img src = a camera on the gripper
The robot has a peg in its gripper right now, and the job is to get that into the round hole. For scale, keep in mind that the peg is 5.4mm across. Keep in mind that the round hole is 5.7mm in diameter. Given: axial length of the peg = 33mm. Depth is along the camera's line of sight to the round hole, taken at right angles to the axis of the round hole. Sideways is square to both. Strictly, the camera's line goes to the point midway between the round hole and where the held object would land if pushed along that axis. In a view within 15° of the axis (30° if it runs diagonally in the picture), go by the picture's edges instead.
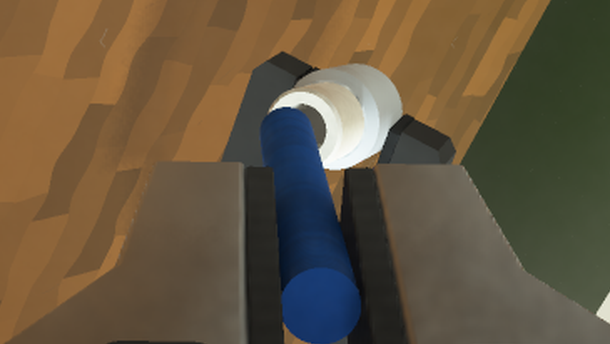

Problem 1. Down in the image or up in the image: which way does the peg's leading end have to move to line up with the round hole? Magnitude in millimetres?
0.2 mm down
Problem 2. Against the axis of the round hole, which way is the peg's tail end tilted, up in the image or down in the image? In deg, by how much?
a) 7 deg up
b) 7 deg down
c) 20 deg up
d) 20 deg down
d
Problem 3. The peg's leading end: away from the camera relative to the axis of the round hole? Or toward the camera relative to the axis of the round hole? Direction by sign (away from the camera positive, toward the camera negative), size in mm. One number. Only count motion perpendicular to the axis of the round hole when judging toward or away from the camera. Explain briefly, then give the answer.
Tip at [286, 132], round hole at [302, 129]
Gap along the axis ≈ 10.5 mm
Pushed straight in, it lands at [318, 121]
Its miss has a component of 17.9 px toward the camera
Scale that way ≈ 8.36 px/mm
Offset = 17.9 / 8.36 = 2.1 mm
=> -2.1
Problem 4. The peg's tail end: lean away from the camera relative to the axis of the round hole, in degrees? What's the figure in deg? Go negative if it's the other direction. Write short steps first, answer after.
Tip at [286, 132]
30 mm back along its center line: [316, 284]
If it were straight, that would be at [144, 182]
The difference has a component of 110.7 px toward the camera
At about 12.61 px/mm, that's 110.7 / 12.61 = 8.8 mm
Its tail end leans asin(8.8 / 30) = 17° that way, so its tip points away from the camera
=> -17
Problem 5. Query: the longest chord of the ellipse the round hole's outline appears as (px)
52
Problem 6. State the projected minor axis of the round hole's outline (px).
47
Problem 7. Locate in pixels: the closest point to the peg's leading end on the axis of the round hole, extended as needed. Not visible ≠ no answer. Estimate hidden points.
[268, 141]
